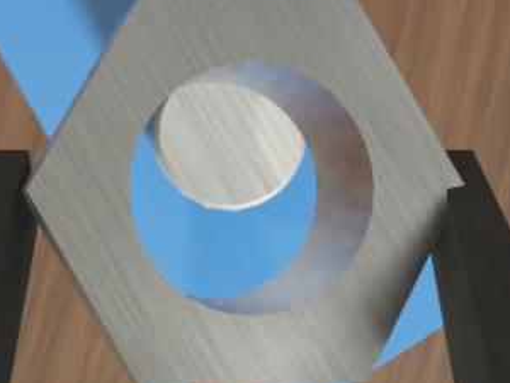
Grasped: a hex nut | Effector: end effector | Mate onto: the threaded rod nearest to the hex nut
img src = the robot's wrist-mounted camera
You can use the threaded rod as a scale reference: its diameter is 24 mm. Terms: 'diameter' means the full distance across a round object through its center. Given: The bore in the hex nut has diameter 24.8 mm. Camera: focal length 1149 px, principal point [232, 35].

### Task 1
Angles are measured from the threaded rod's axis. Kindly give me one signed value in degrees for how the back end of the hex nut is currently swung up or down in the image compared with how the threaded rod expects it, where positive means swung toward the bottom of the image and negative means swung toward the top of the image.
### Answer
-3°
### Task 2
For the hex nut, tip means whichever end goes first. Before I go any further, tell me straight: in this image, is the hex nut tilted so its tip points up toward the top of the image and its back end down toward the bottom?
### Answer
No
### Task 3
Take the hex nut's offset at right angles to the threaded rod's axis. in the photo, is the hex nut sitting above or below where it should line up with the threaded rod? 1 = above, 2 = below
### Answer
2
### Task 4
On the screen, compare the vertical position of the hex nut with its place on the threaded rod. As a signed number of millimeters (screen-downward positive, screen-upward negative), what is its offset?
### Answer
+6.9 mm
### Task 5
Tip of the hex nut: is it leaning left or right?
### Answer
Left.
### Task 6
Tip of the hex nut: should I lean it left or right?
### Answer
Right.
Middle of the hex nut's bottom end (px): [213, 188]
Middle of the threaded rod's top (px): [231, 132]
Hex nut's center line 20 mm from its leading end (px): [253, 187]
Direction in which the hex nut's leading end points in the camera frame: [-0.21, 0.14, 0.97]
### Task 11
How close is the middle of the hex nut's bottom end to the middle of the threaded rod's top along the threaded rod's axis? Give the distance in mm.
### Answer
Hard to tell when looking along the axis: probably 37 to 55 mm. A look from the side would settle it.
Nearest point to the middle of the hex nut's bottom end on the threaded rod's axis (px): [253, 129]
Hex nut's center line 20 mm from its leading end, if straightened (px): [223, 196]
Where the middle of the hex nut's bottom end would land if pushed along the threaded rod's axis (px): [200, 178]
